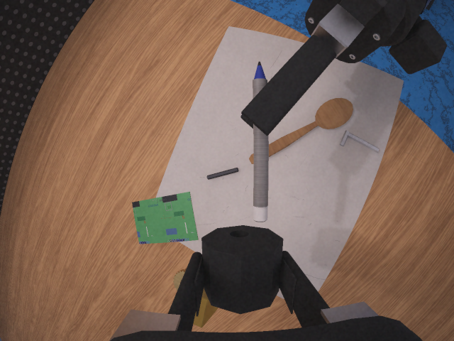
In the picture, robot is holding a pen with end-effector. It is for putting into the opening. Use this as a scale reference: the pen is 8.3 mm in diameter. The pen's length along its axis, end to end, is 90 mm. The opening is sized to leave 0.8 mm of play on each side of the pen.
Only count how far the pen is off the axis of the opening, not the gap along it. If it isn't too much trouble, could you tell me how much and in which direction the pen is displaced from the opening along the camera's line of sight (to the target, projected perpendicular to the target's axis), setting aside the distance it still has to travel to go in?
11.9 mm away from the camera
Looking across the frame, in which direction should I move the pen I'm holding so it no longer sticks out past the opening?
To the left.
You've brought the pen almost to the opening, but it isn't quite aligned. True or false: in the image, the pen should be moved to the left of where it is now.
True
